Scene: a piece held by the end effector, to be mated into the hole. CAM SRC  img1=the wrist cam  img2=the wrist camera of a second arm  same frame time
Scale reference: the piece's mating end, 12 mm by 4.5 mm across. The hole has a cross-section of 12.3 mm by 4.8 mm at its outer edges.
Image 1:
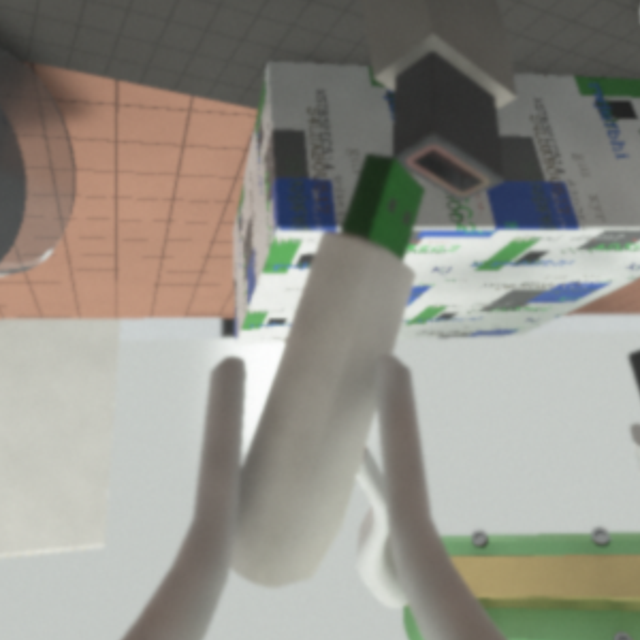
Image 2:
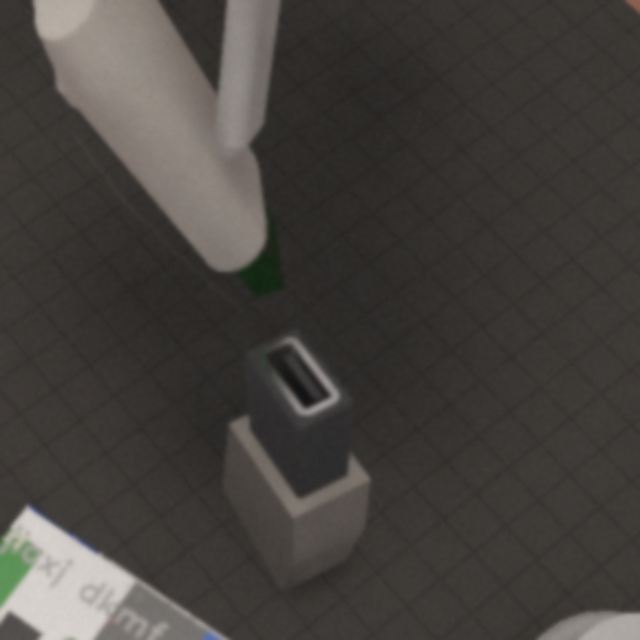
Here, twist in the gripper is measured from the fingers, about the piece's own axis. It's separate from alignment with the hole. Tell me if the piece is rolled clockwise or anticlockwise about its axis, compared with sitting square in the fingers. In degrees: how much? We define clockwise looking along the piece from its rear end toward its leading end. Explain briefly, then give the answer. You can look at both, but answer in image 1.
Across its leading end, its midline runs from (383, 169) to (411, 173)
Square in the fingers, that would run from (381, 166) to (412, 176)
So it's rolled about 31° anticlockwise
=> 31° anticlockwise
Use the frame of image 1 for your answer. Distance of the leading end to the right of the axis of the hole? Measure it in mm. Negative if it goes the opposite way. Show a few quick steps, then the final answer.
Leading end at (397, 171), hole at (448, 171)
Gap along the axis ≈ 9.3 mm
Pushed straight in, it lands at (398, 121)
Its miss has a component of 49.7 px to the left
Scale that way ≈ 6.49 px/mm
Offset = 49.7 / 6.49 = 7.7 mm
=> -7.7
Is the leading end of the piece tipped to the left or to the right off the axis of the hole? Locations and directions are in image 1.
right
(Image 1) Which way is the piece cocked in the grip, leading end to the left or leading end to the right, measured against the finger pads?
right
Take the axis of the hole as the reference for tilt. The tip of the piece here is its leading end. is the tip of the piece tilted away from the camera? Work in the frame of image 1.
no
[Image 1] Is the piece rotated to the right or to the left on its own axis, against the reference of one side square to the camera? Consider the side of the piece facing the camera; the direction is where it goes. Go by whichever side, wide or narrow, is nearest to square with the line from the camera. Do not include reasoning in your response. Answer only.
left
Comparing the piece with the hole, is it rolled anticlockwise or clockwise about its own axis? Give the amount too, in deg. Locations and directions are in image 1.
25° clockwise
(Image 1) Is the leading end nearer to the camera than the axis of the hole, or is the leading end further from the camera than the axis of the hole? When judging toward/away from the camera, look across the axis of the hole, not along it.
nearer
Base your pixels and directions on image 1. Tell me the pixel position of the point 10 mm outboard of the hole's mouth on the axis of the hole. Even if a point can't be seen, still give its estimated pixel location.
(450, 223)
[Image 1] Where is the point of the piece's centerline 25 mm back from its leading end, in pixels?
(341, 346)
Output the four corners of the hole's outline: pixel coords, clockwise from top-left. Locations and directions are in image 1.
(411, 161), (433, 148), (485, 181), (462, 192)
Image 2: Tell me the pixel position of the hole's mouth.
(297, 375)
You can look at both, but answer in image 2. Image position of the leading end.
(265, 258)
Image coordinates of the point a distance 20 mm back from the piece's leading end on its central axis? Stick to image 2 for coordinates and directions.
(206, 176)
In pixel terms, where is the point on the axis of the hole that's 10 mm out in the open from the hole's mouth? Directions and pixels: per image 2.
(297, 327)
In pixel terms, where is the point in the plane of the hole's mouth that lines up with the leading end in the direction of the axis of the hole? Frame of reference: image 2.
(267, 305)
